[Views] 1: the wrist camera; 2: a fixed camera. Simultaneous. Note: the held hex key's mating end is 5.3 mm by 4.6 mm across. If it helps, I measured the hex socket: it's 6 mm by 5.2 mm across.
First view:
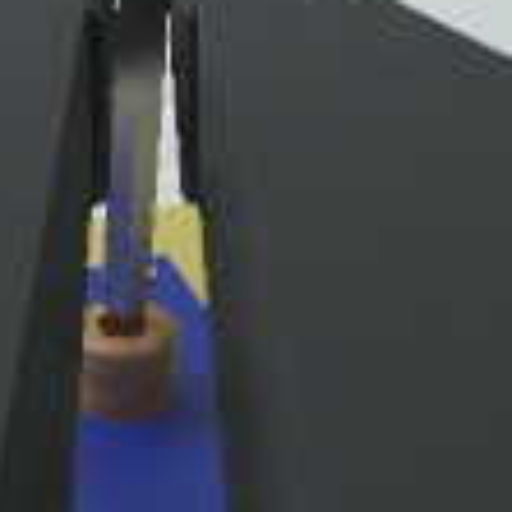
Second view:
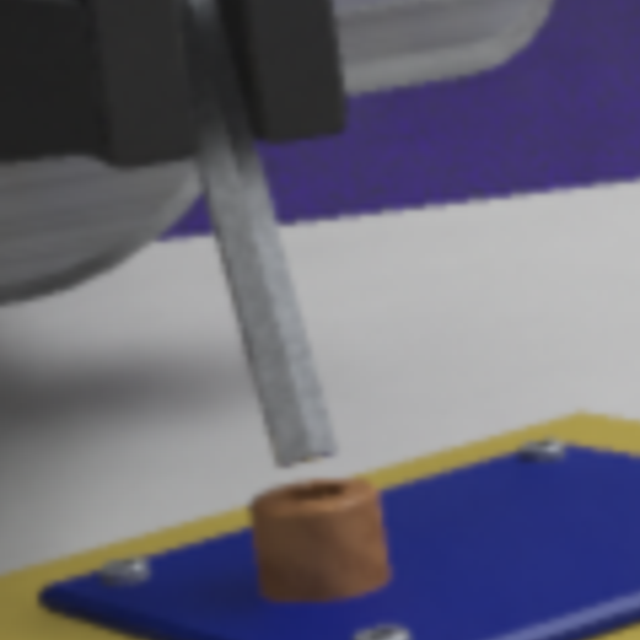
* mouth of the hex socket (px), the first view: (125, 323)
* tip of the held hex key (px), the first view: (124, 300)
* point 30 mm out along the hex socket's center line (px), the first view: (119, 30)
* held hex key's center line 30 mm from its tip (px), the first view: (140, 41)
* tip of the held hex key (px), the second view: (308, 461)
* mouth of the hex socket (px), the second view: (312, 492)
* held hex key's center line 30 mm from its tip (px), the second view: (208, 93)
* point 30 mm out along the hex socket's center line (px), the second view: (257, 113)
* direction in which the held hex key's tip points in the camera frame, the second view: [0.25, 0.95, -0.19]
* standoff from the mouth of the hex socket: 2 mm
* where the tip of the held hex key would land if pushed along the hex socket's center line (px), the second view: (312, 492)
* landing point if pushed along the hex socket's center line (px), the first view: (124, 323)

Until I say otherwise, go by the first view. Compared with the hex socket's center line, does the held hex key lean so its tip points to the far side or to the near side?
far side

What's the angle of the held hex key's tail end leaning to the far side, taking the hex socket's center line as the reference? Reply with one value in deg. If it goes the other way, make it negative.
-14

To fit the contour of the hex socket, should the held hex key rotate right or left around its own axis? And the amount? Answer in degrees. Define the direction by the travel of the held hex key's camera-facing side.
Can't tell exactly from this view: somewhere between 11 degrees left and 25 degrees right. I'd look again from closer, or from another side.

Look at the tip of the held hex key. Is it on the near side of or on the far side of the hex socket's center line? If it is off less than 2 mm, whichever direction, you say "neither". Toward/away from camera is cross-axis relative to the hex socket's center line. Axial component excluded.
neither
